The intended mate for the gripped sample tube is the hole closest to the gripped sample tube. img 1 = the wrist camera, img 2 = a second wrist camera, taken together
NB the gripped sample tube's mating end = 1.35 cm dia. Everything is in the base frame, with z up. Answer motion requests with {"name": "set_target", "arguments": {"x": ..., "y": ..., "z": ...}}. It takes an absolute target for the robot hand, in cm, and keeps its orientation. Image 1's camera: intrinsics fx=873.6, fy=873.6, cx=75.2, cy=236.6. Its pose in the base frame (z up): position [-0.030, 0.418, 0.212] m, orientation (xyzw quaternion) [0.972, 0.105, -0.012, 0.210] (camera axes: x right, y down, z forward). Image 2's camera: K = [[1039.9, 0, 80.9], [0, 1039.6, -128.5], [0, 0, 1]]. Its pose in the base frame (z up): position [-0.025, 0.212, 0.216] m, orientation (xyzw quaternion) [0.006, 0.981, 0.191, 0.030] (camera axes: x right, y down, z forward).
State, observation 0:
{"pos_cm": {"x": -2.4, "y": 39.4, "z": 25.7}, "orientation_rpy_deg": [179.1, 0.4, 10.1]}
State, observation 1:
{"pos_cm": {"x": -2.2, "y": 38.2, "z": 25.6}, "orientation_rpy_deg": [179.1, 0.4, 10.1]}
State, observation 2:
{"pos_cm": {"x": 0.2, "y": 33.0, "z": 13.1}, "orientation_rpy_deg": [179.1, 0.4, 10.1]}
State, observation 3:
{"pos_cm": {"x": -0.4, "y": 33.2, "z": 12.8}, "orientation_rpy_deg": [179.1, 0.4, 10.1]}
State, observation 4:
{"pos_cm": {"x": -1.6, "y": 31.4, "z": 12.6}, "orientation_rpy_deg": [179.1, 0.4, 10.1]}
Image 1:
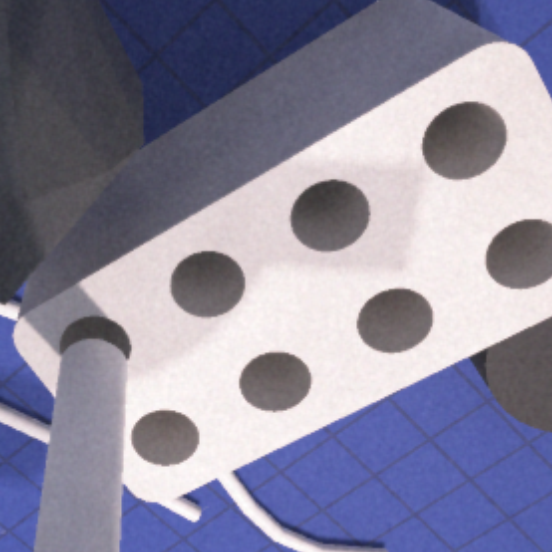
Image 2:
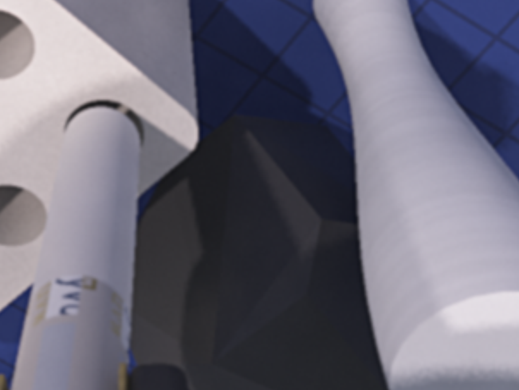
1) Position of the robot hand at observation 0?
{"x": -2.4, "y": 39.4, "z": 25.7}
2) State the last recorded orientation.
[179.1, 0.4, 10.1]
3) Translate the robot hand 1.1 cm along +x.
{"name": "set_target", "arguments": {"x": -0.5, "y": 31.4, "z": 12.6}}
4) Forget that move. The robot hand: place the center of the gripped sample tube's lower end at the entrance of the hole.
{"name": "set_target", "arguments": {"x": -1.6, "y": 31.5, "z": 12.2}}
